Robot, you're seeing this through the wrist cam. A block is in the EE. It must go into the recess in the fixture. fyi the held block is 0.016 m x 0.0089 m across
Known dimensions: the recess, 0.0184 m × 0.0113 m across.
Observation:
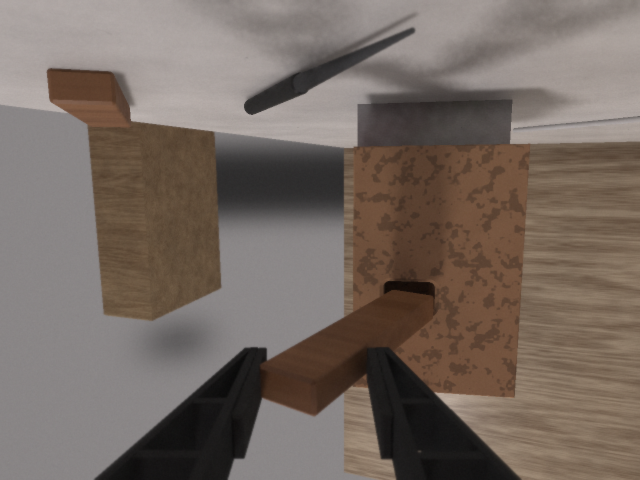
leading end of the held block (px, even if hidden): (412,303)
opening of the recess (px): (408,297)
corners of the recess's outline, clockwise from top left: (383,281), (435,283), (434,313), (383,311)
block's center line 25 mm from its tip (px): (381,325)
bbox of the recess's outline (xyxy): [383, 281, 435, 313]
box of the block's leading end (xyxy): [393, 291, 432, 316]
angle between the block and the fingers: 32 deg
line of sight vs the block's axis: 28 deg
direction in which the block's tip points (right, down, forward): [0.55, -0.15, 0.82]
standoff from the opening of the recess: 3 mm
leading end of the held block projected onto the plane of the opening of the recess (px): (412,301)
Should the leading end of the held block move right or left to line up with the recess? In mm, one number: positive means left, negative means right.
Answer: +1
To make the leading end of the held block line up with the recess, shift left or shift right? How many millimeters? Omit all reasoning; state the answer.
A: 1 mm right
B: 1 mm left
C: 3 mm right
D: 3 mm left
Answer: B
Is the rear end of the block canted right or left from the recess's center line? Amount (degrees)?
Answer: 24 deg left
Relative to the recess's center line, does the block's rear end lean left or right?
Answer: left
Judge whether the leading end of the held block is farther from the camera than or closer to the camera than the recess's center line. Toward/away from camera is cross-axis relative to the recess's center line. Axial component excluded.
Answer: farther
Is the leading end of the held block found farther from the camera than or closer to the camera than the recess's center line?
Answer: farther
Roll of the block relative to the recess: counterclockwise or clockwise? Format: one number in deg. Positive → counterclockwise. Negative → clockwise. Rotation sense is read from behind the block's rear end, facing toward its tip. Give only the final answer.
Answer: 0
